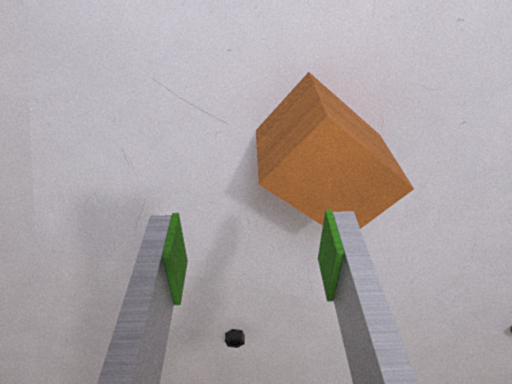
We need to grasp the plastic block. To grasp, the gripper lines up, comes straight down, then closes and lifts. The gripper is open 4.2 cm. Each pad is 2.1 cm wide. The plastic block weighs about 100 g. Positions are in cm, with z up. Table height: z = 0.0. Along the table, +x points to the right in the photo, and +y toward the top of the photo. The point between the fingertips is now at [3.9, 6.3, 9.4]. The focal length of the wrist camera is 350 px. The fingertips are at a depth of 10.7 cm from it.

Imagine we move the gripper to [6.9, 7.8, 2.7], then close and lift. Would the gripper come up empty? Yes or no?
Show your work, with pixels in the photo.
Open fingertips: [271, 100] and [367, 98]
Their height above the table: 2.7 cm
Way in: clear.
The fingers overlap it by 2.3 cm from their tips.
They meet a corner or a slope.
That's too steep for friction to hold.
Answer: Yes

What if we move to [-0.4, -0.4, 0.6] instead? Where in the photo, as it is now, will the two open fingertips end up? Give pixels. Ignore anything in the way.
[148, 213] and [216, 212]

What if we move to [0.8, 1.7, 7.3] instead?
[132, 279] and [229, 276]
